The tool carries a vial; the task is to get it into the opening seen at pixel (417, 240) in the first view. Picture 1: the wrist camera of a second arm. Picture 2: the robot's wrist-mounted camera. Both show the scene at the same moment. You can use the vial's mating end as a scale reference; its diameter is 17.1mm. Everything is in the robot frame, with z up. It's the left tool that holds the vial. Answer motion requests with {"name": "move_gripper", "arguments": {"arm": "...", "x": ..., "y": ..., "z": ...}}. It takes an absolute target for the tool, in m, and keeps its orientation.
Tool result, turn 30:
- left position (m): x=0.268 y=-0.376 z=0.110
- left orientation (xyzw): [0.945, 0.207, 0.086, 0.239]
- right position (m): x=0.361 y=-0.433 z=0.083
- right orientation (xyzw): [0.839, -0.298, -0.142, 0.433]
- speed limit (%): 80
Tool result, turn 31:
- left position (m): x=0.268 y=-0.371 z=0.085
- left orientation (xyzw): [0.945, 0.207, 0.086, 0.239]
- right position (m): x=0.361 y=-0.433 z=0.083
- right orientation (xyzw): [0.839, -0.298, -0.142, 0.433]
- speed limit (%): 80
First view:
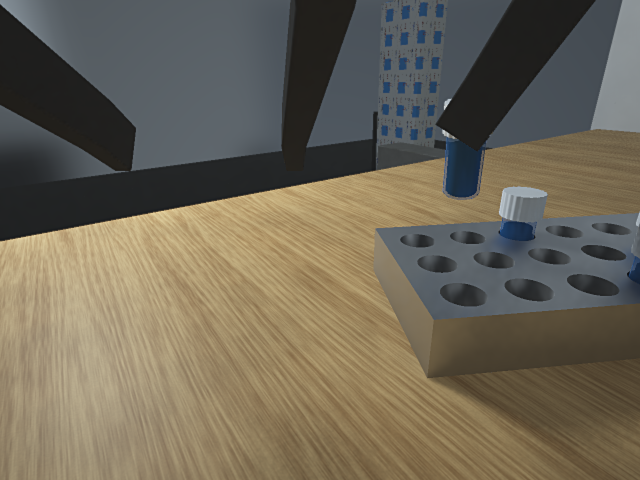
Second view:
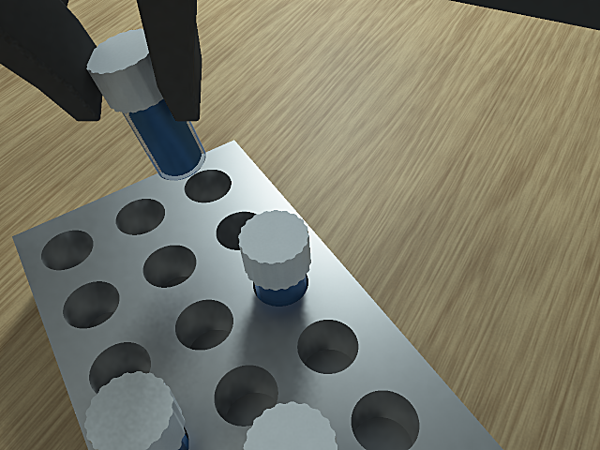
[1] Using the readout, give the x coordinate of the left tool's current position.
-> 0.268 m
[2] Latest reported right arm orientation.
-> [0.839, -0.298, -0.142, 0.433]
